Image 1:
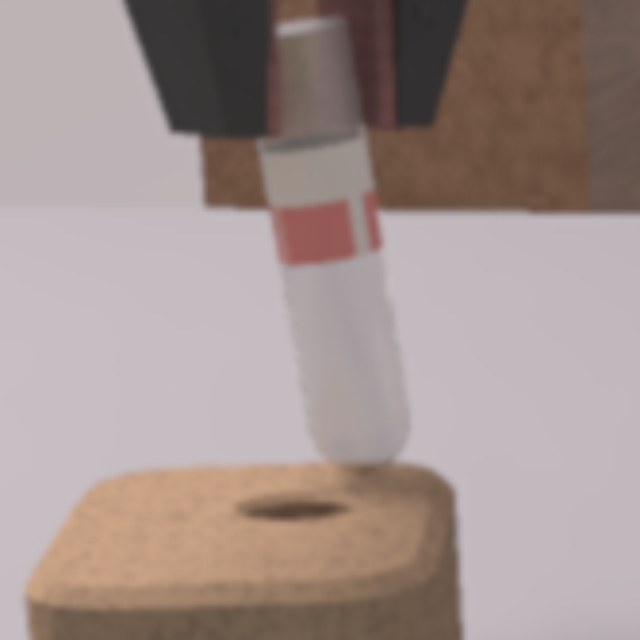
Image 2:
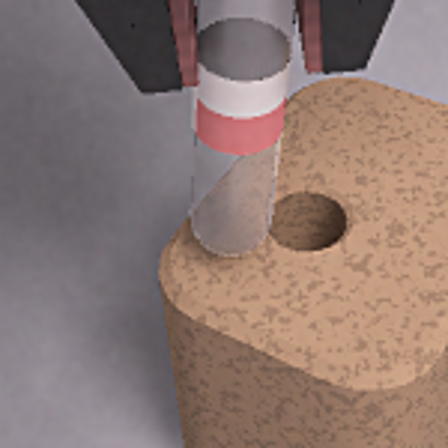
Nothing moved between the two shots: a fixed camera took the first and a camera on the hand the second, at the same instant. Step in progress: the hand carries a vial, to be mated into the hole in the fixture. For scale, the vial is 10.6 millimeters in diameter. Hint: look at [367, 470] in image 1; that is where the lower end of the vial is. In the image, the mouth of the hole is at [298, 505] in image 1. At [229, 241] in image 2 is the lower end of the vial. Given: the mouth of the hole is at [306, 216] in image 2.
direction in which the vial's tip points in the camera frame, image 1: [0.14, 0.91, 0.38]

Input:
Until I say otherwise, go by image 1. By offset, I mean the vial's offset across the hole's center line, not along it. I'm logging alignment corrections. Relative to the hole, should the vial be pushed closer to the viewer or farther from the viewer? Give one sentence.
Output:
It should be pushed closer to the viewer.
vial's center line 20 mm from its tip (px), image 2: [236, 135]

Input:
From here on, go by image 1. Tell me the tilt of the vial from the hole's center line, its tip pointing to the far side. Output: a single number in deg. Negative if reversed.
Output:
-1
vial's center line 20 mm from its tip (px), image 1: [335, 277]
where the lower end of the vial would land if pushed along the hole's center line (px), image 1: [368, 481]

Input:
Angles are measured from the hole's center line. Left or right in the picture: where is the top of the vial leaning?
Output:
Left

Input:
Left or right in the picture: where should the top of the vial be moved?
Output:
Right
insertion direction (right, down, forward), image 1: [0.04, 0.92, 0.38]
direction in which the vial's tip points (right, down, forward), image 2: [-0.03, 0.67, 0.74]
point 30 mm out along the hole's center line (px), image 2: [308, 40]
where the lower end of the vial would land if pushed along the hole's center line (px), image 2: [229, 246]

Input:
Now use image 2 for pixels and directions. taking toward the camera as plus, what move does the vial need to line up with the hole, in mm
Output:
-5.3 mm

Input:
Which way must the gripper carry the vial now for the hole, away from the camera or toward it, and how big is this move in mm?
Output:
Away from the camera, 5.3 mm.
